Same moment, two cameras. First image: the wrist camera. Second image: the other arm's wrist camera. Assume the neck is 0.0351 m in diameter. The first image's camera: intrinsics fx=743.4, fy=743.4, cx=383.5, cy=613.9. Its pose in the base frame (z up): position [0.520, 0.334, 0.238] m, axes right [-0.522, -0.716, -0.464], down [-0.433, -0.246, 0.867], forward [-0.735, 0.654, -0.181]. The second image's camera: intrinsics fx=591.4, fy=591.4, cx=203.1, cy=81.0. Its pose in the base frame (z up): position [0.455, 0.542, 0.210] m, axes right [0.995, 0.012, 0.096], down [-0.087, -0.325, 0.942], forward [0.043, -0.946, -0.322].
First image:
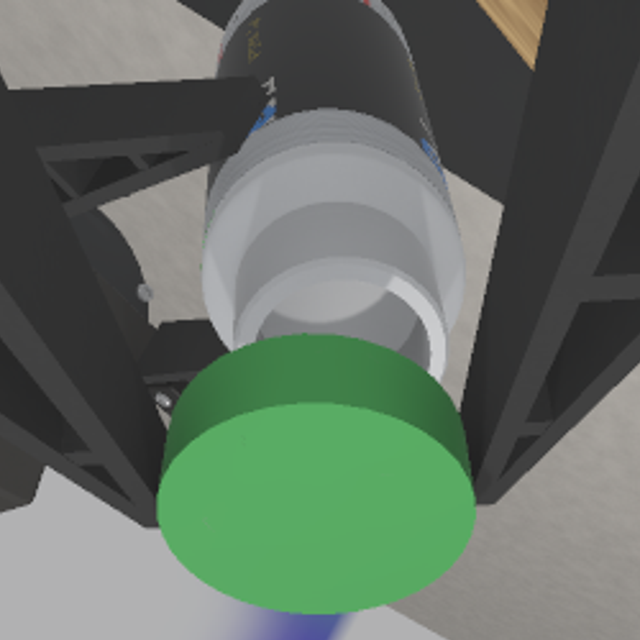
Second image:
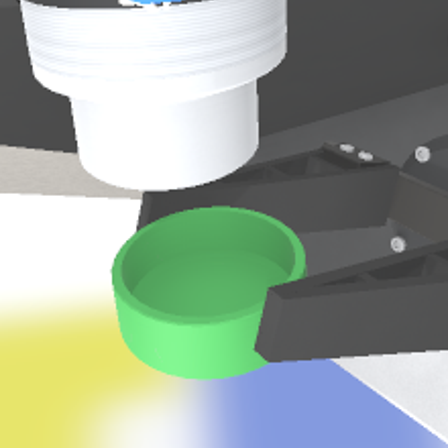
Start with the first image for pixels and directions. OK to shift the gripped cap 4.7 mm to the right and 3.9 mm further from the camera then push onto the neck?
No. Swing the gripped cap's rear end 2° to the right, pivoting on its leading end. Then make that move, and guide it straight on.
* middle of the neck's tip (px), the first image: [342, 362]
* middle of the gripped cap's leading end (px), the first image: [319, 459]
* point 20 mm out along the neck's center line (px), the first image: [351, 449]
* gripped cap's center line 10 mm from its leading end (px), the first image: [319, 513]
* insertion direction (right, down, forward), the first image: [-0.09, -0.83, 0.55]
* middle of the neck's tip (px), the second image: [169, 145]
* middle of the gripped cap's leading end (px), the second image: [207, 256]
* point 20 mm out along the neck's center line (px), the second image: [178, 231]
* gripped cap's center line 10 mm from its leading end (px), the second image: [211, 296]
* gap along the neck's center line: 25.5 mm
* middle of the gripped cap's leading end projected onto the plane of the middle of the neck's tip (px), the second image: [199, 147]
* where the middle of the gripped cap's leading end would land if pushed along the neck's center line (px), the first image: [311, 343]
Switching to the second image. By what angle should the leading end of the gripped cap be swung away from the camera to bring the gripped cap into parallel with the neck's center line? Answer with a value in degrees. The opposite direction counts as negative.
-2
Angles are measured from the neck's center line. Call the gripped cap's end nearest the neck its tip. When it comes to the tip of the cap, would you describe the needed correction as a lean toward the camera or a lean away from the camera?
Toward
